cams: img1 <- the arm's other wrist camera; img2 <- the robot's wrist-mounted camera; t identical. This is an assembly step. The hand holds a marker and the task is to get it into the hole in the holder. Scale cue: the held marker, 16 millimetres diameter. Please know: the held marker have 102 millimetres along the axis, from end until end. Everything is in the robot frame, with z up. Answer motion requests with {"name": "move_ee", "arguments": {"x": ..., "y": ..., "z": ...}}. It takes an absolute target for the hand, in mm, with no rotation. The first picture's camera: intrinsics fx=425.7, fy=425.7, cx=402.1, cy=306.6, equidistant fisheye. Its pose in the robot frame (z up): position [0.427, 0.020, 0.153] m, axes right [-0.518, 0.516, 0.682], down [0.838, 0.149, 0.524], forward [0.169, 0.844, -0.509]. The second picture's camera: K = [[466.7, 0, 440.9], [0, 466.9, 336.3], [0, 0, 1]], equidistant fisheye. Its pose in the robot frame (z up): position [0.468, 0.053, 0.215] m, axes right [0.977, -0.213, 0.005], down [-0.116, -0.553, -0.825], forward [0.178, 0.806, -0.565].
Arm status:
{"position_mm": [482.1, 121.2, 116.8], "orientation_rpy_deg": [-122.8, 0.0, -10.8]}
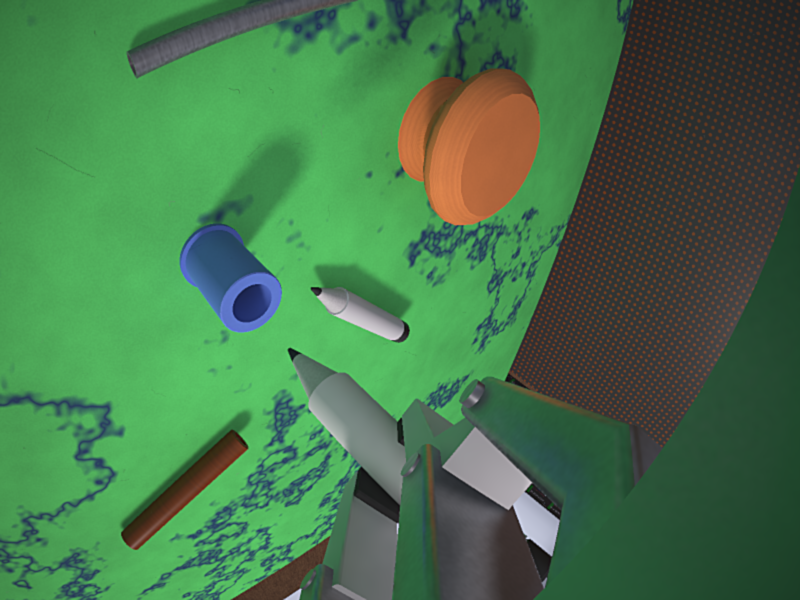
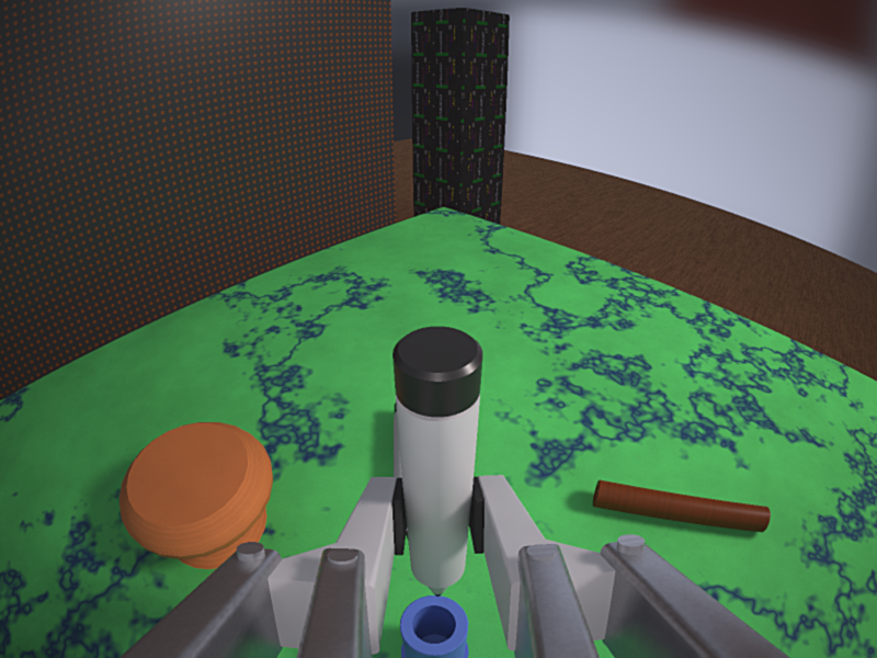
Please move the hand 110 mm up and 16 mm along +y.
{"name": "move_ee", "arguments": {"x": 482.1, "y": 137.2, "z": 226.8}}

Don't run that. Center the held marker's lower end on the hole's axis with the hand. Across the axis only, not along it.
{"name": "move_ee", "arguments": {"x": 480.4, "y": 120.0, "z": 116.8}}
